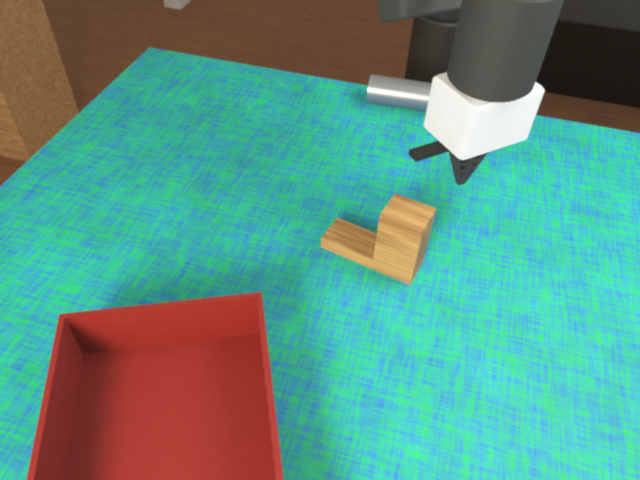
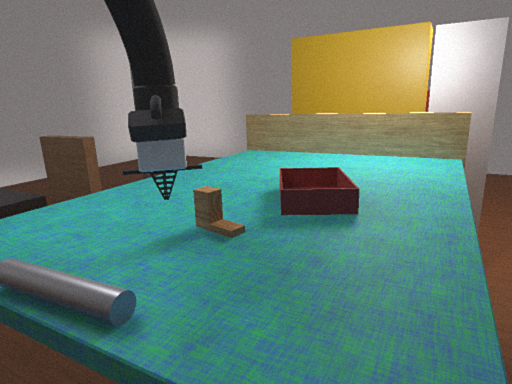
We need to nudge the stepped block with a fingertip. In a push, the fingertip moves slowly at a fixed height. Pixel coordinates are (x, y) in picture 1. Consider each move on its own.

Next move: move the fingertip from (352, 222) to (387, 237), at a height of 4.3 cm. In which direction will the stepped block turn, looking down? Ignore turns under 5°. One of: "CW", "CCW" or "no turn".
CCW

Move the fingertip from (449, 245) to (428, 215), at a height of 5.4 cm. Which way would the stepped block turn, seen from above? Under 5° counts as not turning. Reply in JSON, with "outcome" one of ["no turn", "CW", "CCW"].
{"outcome": "CCW"}

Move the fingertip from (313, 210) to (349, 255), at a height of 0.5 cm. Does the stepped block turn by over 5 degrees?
Yes
